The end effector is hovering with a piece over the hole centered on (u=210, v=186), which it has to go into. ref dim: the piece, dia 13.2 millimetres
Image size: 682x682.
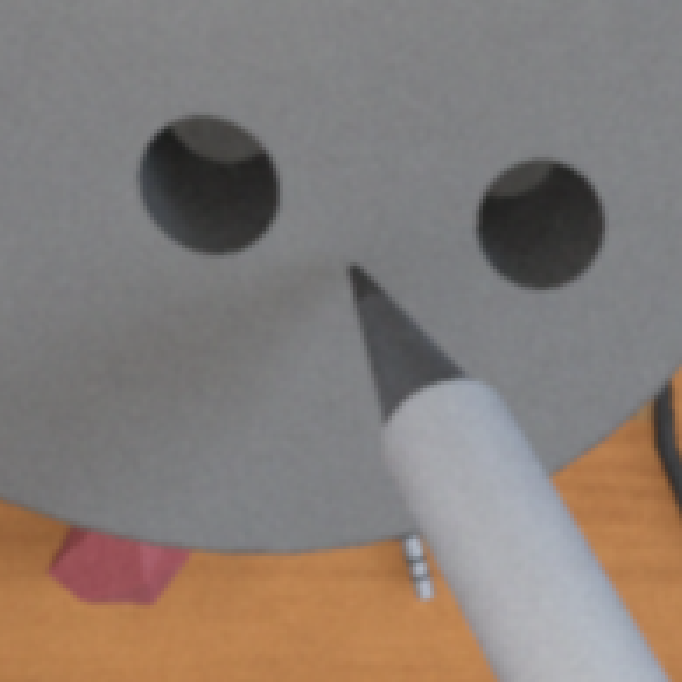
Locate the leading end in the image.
(353, 269)
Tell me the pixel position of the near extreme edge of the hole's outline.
(209, 115)
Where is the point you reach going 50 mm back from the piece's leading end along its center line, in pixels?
(533, 593)
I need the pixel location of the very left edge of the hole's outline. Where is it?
(138, 179)
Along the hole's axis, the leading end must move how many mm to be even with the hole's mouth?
1.8 mm
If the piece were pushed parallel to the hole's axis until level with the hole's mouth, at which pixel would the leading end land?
(353, 264)
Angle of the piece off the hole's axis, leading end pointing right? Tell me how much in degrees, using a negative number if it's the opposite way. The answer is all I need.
-18
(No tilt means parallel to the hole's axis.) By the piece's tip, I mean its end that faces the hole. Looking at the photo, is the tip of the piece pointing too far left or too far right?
It's pointing too far left.
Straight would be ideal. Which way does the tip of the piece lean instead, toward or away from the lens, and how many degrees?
Toward the lens, 18°
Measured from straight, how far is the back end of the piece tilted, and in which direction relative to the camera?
18°, away from the camera
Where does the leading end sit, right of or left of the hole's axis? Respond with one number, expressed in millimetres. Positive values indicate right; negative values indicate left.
14.7
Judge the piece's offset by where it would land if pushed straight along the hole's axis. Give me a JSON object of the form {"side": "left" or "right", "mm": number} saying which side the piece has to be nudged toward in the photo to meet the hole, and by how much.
{"side": "left", "mm": 14.7}
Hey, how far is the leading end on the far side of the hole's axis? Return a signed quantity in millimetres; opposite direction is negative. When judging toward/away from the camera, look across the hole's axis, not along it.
6.7
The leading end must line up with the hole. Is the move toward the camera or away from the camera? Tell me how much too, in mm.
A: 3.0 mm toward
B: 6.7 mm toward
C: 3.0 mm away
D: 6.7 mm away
B
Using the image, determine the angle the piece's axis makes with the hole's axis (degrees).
25 deg
